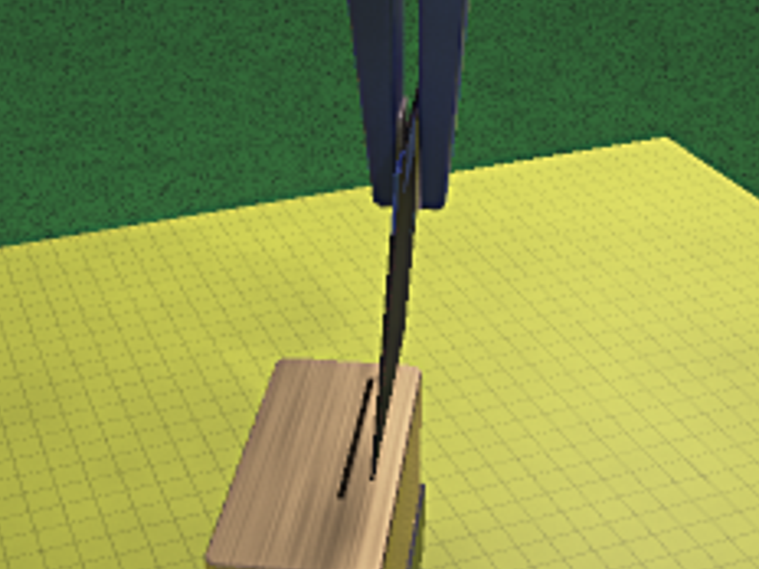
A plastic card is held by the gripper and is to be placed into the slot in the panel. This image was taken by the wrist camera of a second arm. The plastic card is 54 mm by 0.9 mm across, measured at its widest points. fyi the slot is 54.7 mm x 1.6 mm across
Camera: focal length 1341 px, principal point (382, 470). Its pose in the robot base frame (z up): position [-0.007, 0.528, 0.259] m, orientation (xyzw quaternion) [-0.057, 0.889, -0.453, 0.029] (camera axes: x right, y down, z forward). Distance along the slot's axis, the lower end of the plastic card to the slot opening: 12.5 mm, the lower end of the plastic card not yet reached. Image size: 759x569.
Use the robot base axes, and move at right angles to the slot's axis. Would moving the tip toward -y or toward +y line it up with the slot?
-y
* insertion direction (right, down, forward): [0.00, 0.81, 0.59]
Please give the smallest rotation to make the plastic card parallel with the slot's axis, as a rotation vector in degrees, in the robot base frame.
[11, 5, 0]
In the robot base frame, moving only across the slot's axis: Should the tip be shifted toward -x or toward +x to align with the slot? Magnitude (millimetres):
8.5 mm +x
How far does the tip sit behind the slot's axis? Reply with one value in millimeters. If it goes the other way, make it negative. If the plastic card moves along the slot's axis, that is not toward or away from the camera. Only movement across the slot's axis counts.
-4.0
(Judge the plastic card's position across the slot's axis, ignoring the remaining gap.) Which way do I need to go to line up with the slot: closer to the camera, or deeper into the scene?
Deeper into the scene.
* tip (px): (388, 402)
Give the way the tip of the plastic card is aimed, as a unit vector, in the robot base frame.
[0.09, -0.19, -0.98]
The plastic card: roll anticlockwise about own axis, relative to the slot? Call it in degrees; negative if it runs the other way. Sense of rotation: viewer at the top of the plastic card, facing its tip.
-1
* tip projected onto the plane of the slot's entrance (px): (388, 443)
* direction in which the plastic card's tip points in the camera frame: [-0.06, 0.68, 0.73]
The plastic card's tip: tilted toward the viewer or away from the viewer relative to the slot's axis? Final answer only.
away
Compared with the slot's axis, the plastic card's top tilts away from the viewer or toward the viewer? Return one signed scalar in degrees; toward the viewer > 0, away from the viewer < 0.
11
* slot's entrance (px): (356, 434)
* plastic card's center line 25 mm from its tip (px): (395, 325)
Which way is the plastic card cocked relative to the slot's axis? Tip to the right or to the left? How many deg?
3° left
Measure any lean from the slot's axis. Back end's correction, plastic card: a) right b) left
b
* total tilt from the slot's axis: 12°
